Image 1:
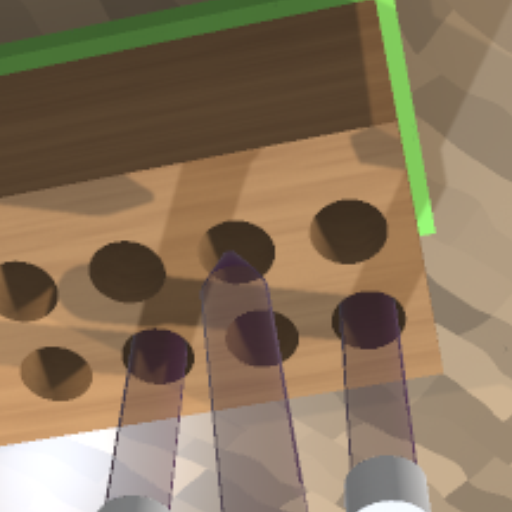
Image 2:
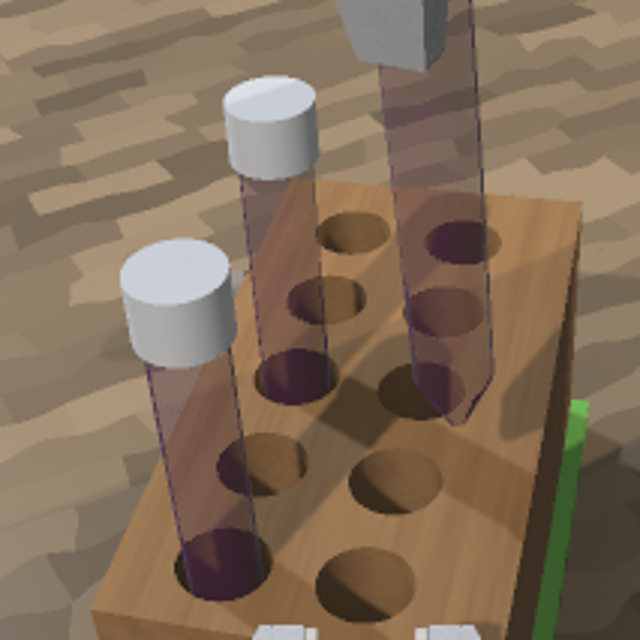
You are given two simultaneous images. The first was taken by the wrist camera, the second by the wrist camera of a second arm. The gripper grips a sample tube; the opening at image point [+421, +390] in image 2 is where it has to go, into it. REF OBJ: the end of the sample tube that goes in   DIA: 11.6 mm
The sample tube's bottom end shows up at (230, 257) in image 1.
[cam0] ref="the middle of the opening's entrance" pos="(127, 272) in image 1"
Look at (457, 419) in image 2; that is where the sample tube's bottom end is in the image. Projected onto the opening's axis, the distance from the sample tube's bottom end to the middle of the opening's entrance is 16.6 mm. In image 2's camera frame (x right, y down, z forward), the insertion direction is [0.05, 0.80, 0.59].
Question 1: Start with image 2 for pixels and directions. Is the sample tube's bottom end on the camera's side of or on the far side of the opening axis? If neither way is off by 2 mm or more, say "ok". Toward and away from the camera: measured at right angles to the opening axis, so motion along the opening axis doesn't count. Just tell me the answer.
camera's side
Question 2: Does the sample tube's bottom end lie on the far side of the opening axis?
no
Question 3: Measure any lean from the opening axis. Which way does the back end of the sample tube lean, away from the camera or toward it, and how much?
Toward the camera, 6 degrees.
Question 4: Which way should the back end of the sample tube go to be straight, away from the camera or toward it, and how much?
Away from the camera, 6 degrees.
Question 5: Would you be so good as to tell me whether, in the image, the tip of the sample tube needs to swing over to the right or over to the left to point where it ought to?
It needs to swing 3° over to the left.
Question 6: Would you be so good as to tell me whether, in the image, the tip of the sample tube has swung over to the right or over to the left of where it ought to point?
It has swung 3° over to the right.
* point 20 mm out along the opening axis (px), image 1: (114, 336)
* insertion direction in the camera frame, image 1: [0.00, -0.56, 0.83]
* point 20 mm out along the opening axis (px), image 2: (418, 297)
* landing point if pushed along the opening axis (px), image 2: (457, 497)
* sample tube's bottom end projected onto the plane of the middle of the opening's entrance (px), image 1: (233, 207)
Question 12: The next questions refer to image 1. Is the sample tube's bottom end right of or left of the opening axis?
right
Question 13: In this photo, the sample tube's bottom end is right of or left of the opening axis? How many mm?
18.5 mm right
